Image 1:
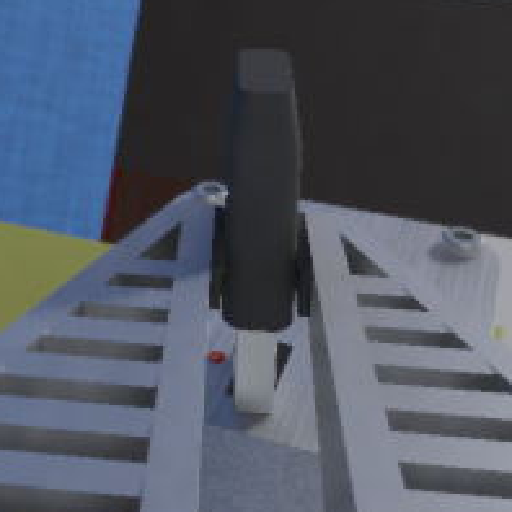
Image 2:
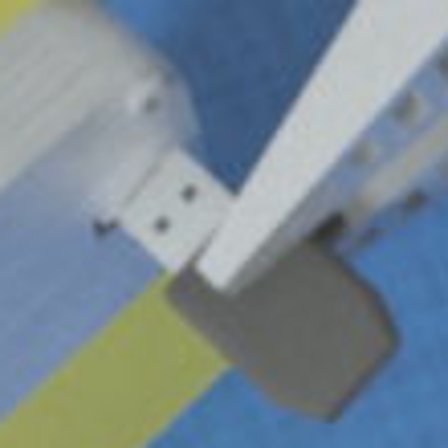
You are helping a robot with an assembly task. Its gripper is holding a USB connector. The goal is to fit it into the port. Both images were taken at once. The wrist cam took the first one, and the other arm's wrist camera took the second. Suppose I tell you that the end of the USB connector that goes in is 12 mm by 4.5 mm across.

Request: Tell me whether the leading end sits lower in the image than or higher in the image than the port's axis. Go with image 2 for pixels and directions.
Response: higher

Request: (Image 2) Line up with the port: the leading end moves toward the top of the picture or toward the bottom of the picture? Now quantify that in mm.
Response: 2.9 mm down

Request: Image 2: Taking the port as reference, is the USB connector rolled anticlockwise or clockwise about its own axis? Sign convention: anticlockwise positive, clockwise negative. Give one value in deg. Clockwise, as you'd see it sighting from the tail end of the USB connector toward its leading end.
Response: 16

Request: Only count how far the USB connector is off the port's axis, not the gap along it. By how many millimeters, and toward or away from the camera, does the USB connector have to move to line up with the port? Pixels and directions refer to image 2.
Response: 0.7 mm toward the camera.

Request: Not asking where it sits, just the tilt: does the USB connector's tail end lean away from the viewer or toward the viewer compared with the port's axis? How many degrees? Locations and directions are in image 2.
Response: 0°
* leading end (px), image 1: (252, 381)
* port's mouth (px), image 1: (260, 369)
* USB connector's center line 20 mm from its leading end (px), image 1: (259, 223)
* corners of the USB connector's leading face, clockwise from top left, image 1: (233, 350), (271, 353), (273, 416), (232, 413)
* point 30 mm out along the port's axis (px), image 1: (270, 132)
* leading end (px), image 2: (151, 185)
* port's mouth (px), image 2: (133, 199)
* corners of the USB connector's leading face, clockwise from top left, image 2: (176, 145), (188, 154), (126, 224), (113, 216)
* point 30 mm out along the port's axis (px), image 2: (298, 352)
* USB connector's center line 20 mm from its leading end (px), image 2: (260, 285)
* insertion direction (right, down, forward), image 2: [-0.71, -0.64, 0.28]
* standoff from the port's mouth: 0.2 mm
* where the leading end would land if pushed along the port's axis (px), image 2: (150, 184)
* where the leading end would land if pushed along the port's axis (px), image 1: (252, 382)
